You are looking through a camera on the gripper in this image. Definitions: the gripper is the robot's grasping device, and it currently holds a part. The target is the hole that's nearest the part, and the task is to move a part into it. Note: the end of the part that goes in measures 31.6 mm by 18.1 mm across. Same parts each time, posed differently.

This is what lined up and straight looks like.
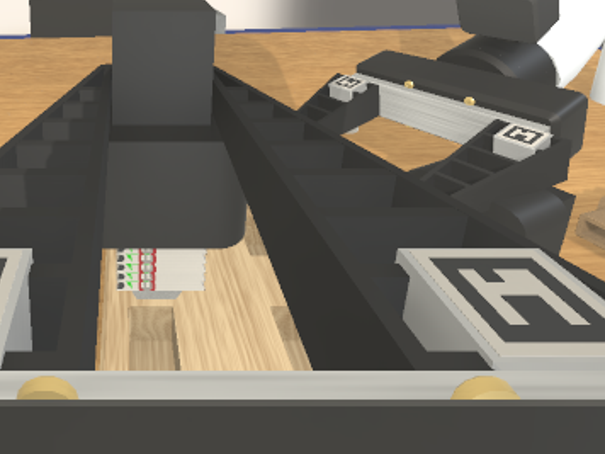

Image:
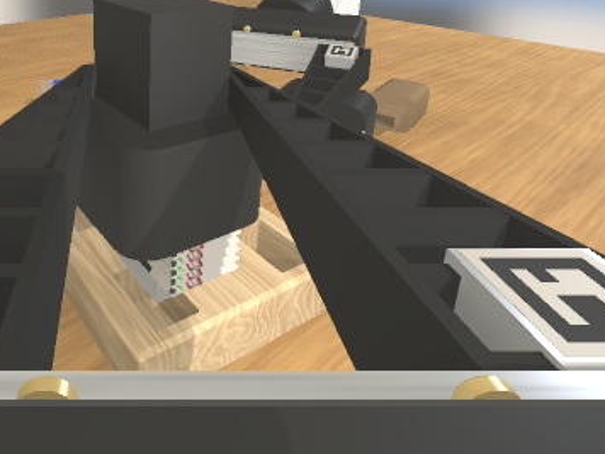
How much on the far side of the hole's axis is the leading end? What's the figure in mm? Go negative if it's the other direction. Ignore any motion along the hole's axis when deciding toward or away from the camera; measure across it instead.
0.0
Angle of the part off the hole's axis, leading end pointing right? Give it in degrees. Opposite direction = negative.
0
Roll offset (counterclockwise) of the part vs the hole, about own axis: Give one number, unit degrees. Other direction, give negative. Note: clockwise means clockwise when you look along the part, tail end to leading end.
0
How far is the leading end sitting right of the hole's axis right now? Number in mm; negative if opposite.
0.0

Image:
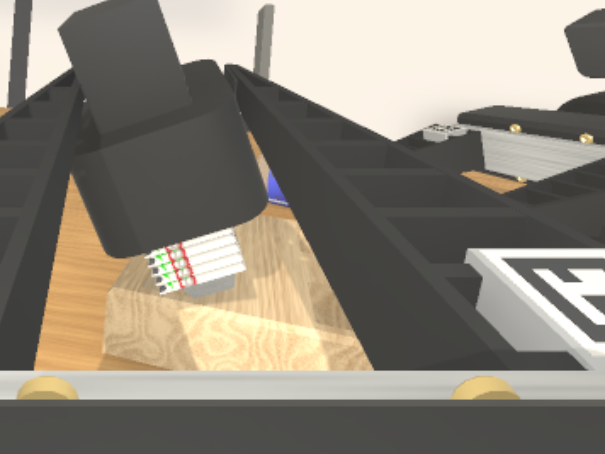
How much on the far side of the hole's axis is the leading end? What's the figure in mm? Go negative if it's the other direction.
-10.1
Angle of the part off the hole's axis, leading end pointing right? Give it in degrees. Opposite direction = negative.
+22
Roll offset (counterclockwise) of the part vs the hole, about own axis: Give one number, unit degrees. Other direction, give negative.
+11
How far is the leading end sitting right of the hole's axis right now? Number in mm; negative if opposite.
+12.4

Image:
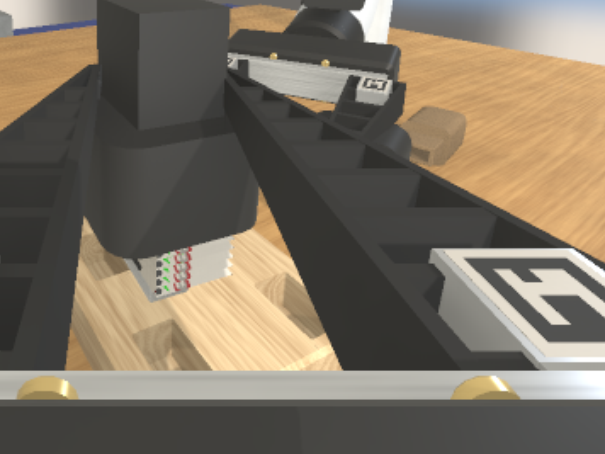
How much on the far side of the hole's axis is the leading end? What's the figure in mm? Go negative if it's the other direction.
+13.7
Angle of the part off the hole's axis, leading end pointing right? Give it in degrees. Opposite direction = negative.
0
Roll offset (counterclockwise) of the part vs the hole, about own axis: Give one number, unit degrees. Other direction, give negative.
-5
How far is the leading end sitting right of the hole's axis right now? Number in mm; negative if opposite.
-8.2

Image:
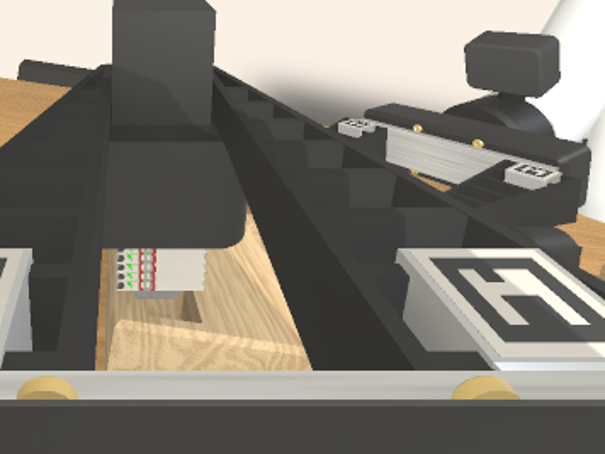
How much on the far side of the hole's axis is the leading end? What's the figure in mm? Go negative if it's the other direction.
+2.9
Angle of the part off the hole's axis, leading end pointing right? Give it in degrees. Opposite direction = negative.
+7
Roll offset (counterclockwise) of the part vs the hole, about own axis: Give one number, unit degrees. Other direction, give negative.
0
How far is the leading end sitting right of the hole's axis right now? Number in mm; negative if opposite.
-6.7

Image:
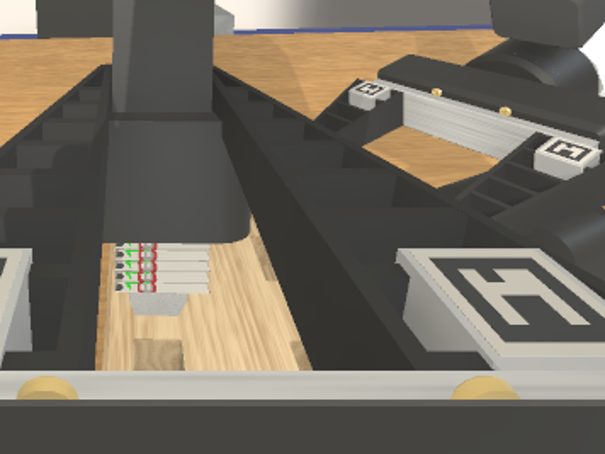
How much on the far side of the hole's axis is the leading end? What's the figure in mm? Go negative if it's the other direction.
+6.8
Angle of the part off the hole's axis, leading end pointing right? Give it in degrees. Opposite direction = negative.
0
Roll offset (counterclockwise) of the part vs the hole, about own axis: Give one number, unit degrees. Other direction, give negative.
+1
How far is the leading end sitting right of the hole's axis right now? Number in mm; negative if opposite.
-2.1
